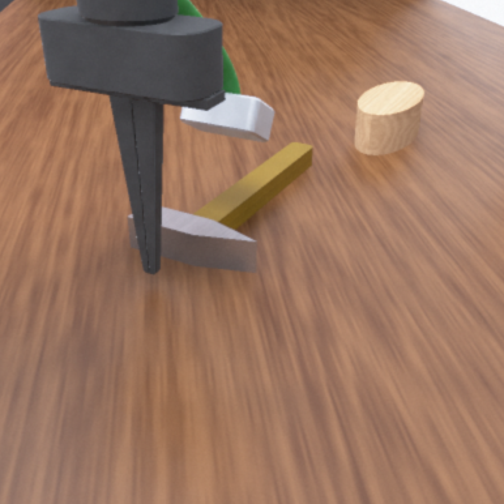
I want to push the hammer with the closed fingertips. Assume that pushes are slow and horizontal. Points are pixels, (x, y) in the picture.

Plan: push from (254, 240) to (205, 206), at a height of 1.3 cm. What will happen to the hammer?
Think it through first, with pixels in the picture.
In the picture, it goes mostly left.
The center of mass is at (194, 231).
The push's line passes above the center of mass.
Pushing left, above the center of mass, turns it counterclockwise.
Answer: It slides, and turns counterclockwise by about 35° (seen from above).
